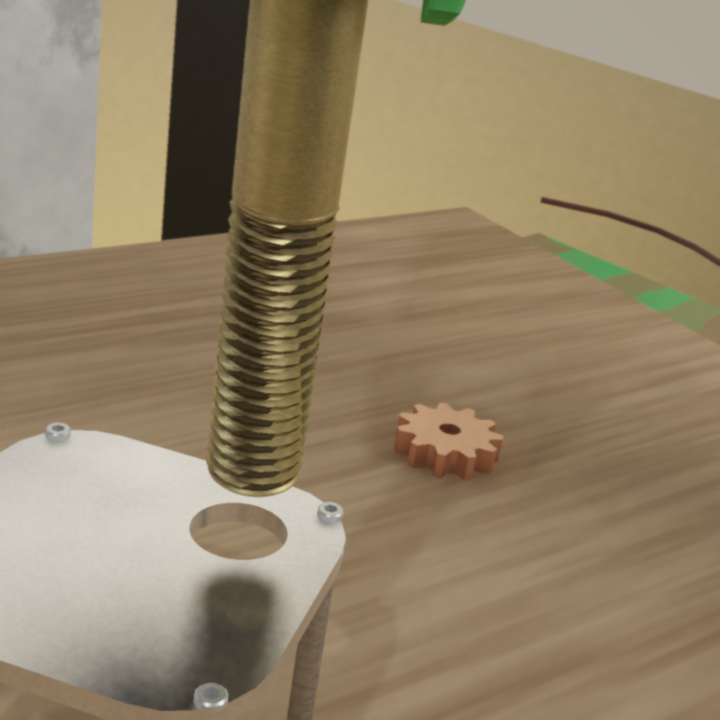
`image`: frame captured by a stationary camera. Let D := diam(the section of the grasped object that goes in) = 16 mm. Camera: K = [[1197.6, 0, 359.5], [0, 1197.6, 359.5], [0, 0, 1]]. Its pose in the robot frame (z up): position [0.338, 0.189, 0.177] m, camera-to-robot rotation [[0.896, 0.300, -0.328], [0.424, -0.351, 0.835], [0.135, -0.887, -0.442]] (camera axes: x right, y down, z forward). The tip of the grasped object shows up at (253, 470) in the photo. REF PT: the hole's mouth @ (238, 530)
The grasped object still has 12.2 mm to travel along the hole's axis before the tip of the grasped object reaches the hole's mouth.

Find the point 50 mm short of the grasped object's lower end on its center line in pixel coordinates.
(286, 193)

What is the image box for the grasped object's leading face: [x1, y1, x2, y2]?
[209, 444, 296, 497]

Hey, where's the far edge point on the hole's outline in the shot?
(241, 502)

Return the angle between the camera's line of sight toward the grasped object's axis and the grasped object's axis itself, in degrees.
53 deg

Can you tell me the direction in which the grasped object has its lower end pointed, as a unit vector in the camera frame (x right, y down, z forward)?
[-0.14, 0.85, 0.52]

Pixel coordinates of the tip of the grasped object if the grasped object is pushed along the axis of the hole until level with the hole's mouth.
(246, 530)

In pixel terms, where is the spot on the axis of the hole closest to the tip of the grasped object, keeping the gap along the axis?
(245, 469)

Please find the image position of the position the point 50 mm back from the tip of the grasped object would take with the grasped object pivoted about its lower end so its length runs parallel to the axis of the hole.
(286, 183)

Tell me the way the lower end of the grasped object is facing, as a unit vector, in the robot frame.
[-0.04, 0.07, -1.00]

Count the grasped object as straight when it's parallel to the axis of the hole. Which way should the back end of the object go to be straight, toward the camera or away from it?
Away from the camera, by 5°.

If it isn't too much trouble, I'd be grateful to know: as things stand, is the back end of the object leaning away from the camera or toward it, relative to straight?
Toward

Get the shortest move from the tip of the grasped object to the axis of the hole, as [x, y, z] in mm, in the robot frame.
[-1.2, -0.7, 0.0]

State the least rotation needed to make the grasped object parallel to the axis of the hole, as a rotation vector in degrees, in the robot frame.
[-4, -2, 0]

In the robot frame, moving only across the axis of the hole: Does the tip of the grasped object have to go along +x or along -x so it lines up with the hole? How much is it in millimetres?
-x, 1.2 mm
